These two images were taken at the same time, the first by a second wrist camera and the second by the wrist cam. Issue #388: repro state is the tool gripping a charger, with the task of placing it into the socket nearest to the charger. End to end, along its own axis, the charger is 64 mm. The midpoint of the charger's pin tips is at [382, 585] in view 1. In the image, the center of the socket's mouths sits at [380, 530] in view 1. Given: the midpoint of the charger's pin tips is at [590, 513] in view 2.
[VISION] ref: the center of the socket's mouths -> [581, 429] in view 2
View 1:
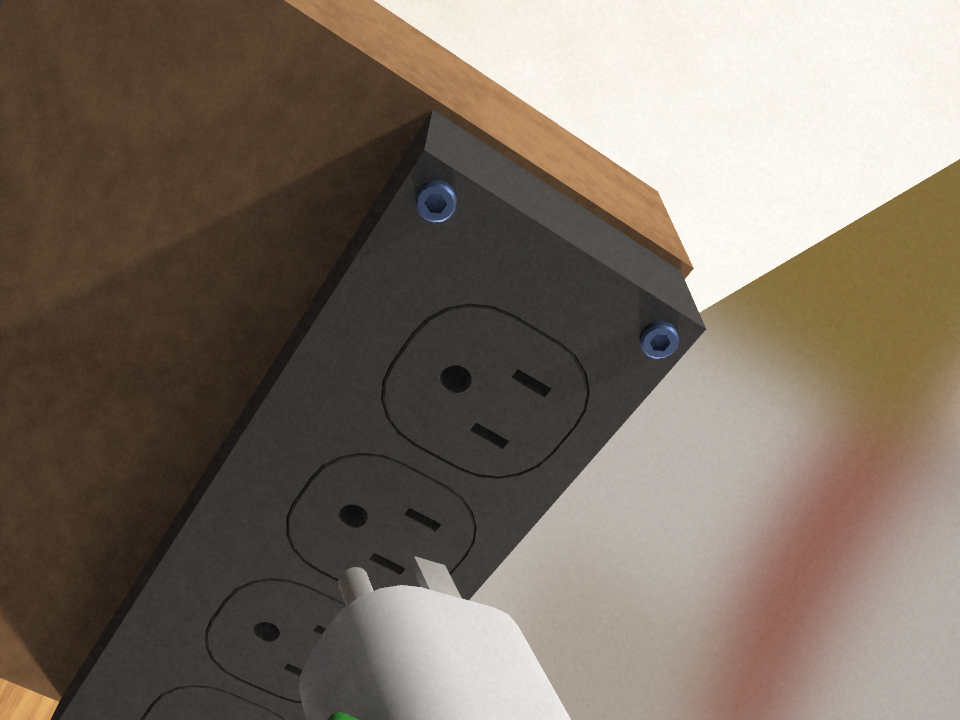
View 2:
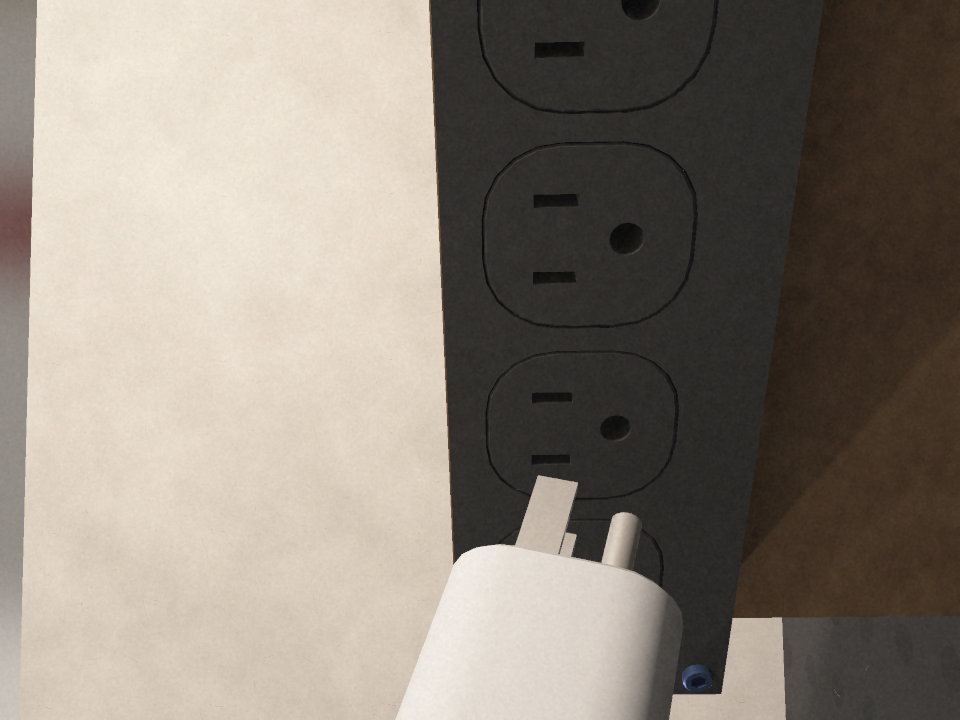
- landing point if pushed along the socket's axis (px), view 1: [392, 516]
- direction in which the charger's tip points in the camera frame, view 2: [0.28, -0.65, 0.71]
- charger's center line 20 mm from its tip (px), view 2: [562, 620]
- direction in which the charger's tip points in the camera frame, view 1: [-0.34, -0.43, 0.83]

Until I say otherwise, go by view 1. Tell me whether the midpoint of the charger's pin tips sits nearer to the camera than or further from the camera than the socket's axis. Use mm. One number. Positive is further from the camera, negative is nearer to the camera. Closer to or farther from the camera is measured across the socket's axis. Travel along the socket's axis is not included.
-3.6

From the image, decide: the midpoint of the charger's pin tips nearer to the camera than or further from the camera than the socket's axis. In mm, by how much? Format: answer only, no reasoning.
nearer, 3.6 mm
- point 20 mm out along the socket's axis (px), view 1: [368, 608]

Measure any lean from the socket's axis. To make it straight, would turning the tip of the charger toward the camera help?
Yes

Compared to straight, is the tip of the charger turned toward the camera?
No
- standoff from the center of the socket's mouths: 18.1 mm
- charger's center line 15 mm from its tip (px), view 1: [407, 647]

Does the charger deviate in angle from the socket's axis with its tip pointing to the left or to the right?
left

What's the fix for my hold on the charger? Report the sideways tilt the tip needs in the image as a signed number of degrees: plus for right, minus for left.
20°
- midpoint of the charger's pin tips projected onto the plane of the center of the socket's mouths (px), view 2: [580, 448]
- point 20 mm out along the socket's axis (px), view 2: [592, 500]

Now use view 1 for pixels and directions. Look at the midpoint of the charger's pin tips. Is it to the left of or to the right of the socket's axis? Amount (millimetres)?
right, 1.7 mm

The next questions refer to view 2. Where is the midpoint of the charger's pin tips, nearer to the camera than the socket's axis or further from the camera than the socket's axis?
further

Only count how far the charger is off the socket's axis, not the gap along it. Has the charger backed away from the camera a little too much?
Yes
